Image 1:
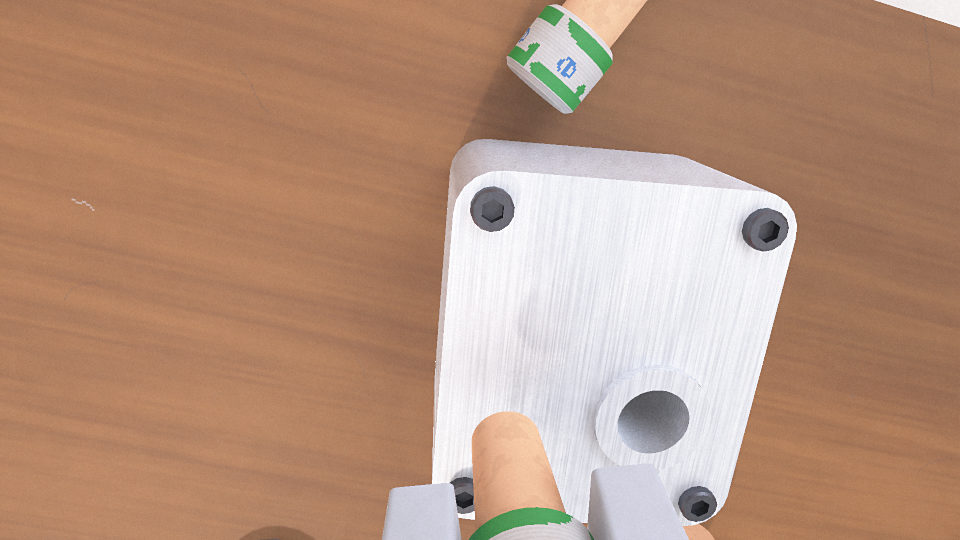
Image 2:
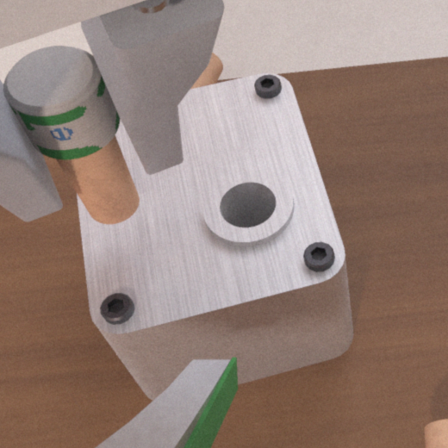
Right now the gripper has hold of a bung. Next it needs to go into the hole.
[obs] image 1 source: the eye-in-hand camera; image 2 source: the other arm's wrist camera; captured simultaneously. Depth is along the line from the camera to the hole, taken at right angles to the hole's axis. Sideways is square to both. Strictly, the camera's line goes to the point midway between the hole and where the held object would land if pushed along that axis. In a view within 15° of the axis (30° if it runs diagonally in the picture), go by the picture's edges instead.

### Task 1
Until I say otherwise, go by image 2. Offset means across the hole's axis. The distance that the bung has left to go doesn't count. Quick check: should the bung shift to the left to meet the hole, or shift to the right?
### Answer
It should shift to the right.
